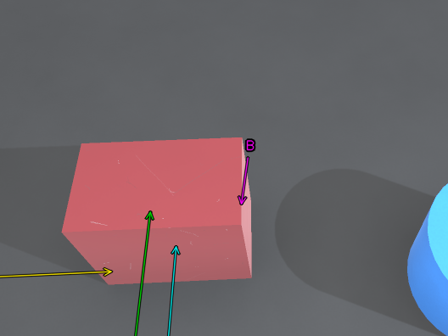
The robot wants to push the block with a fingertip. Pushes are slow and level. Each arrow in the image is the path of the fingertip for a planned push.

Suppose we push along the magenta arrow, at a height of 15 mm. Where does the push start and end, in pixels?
From [247, 157] to [241, 203]

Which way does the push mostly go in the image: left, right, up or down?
down

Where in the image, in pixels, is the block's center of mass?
[171, 214]

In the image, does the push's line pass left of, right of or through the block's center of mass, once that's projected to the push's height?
Right of it

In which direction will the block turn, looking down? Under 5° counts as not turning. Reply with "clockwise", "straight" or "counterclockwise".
clockwise
